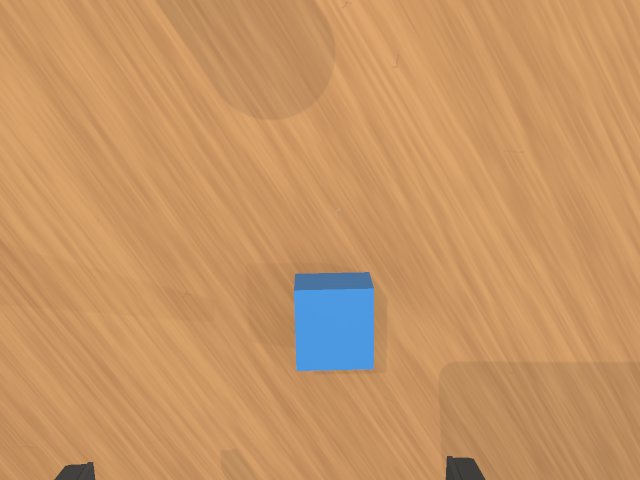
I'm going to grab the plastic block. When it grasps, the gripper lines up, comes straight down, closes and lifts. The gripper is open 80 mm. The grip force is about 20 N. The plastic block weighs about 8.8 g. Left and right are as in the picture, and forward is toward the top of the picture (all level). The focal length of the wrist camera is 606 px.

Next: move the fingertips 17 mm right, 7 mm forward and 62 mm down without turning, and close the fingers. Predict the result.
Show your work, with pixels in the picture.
Open fingertips: (211, 333) and (458, 329)
Their height above the table: 4 mm
Way in: clear.
The fingers overlap it by 12 mm from their tips.
Width at the pads: 23 mm
Once gripped, the pads press on it head-on.
Weight: about 8.8 g
Center of mass: (333, 320), 6 mm horizontally from the middle of where it's gripped
The pads can hold that.
Answer: It's held firmly, and lifts cleanly.

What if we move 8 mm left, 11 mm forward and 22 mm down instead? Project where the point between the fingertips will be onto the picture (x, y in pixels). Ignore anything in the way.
(246, 382)

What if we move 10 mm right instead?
(315, 471)

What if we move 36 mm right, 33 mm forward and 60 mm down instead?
(397, 256)

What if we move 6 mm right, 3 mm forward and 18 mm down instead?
(297, 417)

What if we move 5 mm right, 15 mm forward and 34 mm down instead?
(296, 344)
